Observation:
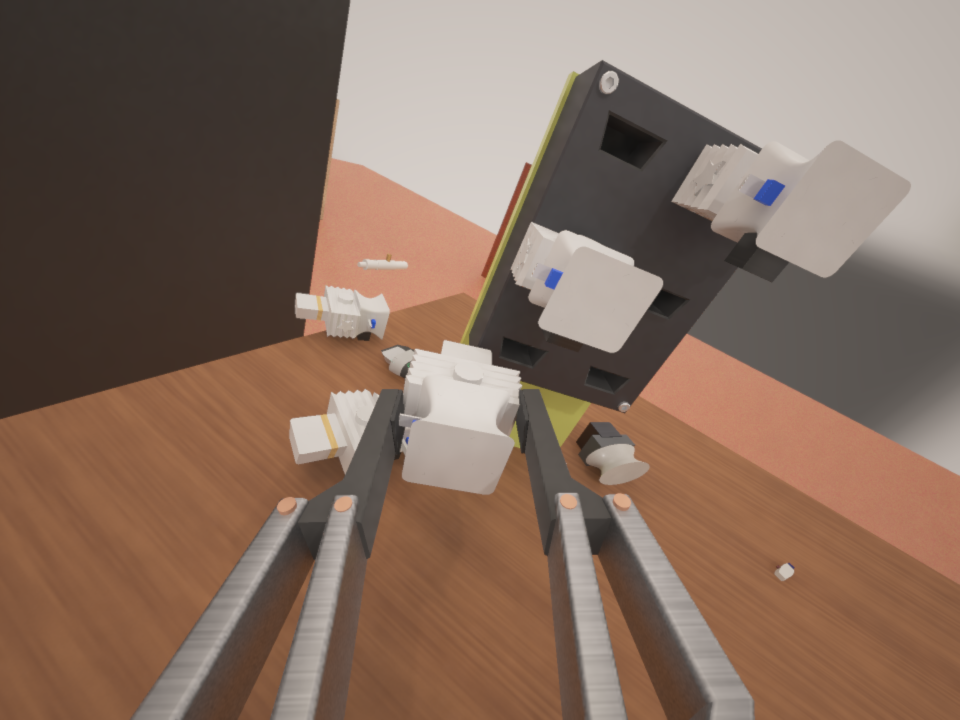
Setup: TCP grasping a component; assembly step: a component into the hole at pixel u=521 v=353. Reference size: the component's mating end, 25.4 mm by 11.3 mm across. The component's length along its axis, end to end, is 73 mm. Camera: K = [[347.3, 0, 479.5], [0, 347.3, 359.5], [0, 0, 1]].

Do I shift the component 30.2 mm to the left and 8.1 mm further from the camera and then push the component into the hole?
Not yet. That move goes the wrong way. Tilt the component's tail end 3 degrees to the right, pivoting on its tip. Turn it 7 degrees clockwise, as seen from its tail end. Move the component 30.2 mm to the right and 8.1 mm further from the camera. Then slide it straight in.
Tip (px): (465, 353)
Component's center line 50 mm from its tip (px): (459, 417)
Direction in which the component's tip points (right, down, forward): [0.01, -0.55, 0.84]
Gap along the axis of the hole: 6.3 mm
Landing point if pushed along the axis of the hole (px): (465, 347)
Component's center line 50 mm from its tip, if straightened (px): (464, 415)
